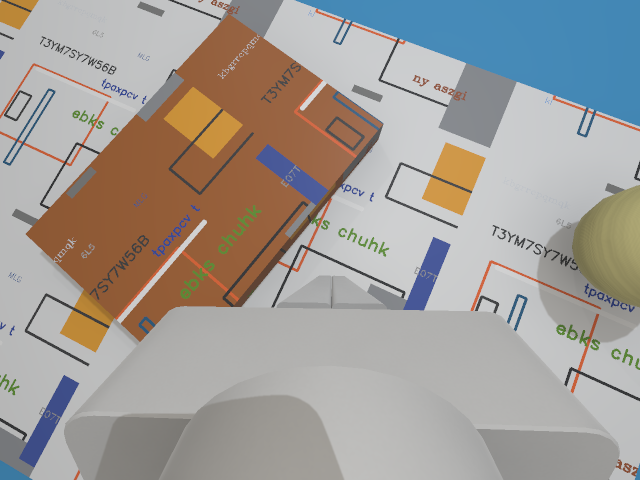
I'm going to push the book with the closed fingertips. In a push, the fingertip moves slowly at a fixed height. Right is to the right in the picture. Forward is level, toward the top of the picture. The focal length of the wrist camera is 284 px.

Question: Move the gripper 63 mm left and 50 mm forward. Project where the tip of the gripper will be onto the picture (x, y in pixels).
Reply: [226, 197]

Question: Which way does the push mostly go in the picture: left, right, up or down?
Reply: left

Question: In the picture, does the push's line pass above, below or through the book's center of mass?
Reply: Through it

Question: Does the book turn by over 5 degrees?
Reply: No.
